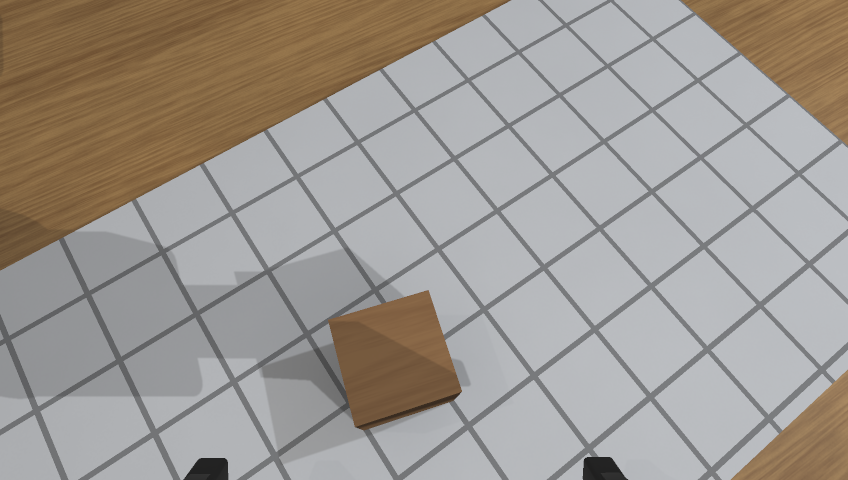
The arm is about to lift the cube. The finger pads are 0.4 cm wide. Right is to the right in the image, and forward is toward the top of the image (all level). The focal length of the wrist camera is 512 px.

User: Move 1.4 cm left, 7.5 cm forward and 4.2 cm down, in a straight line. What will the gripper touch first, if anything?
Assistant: The table
